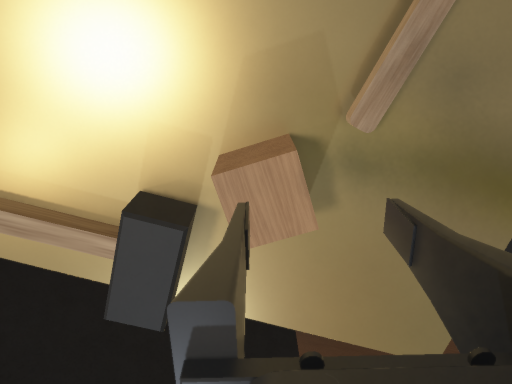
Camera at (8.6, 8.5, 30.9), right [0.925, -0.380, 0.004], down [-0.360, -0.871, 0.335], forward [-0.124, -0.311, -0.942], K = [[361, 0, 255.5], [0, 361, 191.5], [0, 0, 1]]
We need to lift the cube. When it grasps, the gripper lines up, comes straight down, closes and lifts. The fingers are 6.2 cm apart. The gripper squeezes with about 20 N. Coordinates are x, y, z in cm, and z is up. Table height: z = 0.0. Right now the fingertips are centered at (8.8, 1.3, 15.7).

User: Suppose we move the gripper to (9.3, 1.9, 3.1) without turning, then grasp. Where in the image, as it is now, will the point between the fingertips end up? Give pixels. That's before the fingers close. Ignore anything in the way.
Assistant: (294, 143)

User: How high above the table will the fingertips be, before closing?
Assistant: 3.1 cm

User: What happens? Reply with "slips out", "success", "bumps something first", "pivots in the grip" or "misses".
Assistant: bumps something first

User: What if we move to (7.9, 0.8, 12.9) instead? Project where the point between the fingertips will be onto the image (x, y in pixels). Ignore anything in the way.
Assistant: (296, 210)

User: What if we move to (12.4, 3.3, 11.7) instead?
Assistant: (357, 132)
